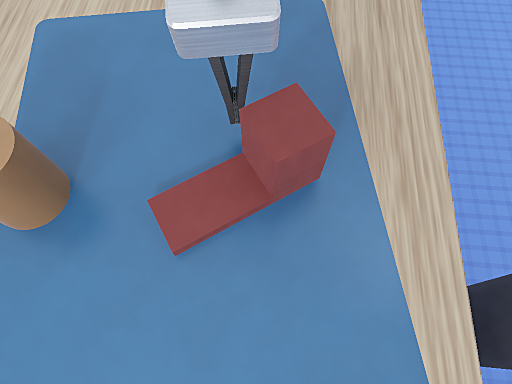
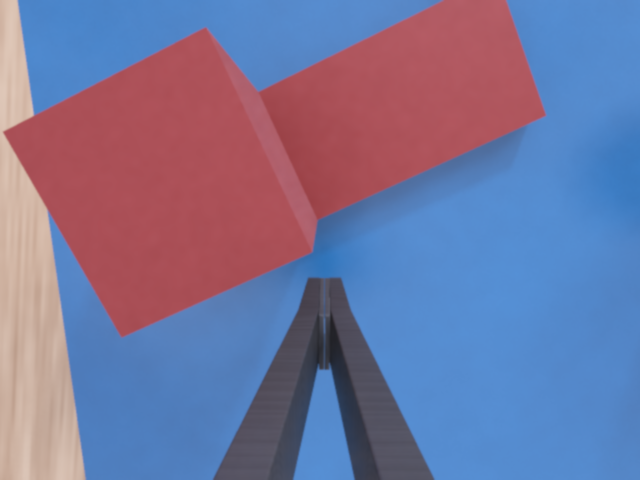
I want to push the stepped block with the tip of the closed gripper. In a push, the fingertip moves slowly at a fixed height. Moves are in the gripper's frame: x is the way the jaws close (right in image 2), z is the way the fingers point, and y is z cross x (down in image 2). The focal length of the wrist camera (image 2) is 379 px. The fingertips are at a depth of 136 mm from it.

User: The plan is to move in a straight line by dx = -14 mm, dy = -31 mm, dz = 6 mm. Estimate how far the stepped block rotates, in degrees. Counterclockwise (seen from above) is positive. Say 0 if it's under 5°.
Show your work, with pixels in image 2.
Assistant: The push goes from [324, 302] to [284, 214].
In image 2, it goes mostly up.
The center of mass is at [259, 166].
The push's line passes through the center of mass.
Pushing up, through the center of mass, slides it with almost no turn.
Answer: 0
